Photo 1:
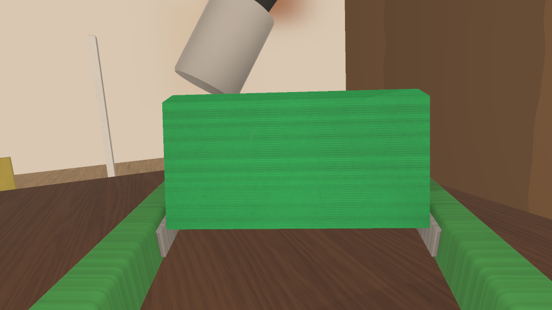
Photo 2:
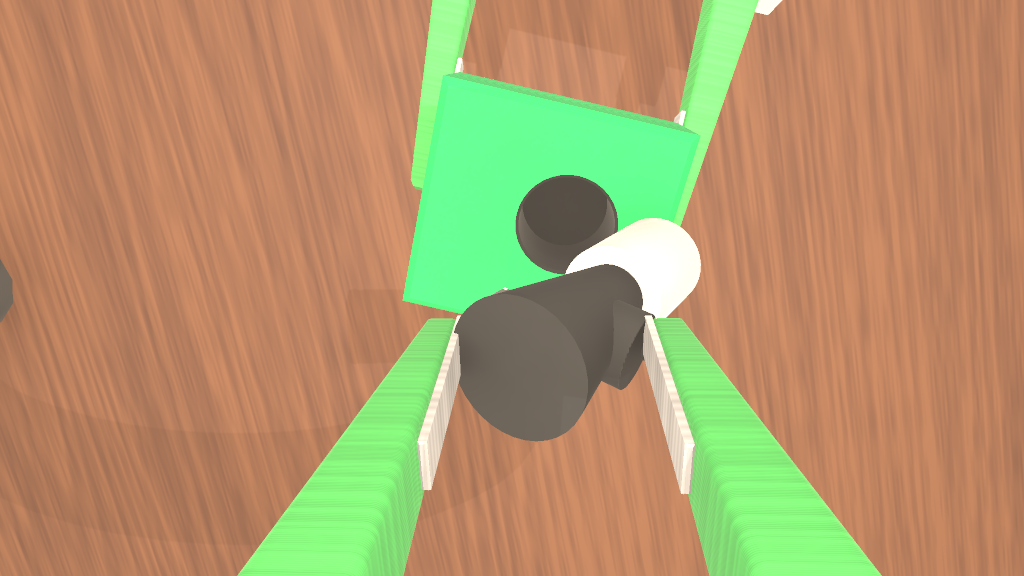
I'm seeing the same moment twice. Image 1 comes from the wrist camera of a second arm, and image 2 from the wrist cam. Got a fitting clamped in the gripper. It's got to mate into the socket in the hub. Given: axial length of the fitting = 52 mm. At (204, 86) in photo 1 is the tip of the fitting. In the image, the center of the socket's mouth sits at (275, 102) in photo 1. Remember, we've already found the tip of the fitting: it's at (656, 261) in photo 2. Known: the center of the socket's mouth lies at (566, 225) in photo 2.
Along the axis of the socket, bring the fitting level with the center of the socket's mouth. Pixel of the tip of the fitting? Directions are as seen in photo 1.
(205, 105)
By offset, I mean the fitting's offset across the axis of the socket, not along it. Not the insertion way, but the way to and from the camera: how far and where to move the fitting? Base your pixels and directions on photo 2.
10.8 mm closer to the camera
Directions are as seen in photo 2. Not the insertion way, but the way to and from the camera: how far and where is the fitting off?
10.8 mm too far from the camera
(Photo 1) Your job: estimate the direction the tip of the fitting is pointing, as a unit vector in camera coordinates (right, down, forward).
[-0.44, 0.90, -0.04]
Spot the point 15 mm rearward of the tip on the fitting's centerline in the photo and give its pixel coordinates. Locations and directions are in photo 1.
(231, 34)
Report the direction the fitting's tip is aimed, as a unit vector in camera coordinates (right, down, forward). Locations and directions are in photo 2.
[0.52, -0.28, 0.81]
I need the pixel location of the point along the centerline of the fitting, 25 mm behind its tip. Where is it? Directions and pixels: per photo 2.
(603, 302)
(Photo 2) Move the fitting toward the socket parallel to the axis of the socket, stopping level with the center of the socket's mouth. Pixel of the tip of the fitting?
(653, 254)
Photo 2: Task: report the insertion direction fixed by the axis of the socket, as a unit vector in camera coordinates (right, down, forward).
[0.06, -0.32, 0.94]
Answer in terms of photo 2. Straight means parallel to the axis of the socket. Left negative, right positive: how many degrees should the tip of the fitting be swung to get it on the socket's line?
-26°
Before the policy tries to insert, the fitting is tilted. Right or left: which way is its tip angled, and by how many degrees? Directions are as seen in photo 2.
Right, 26 degrees
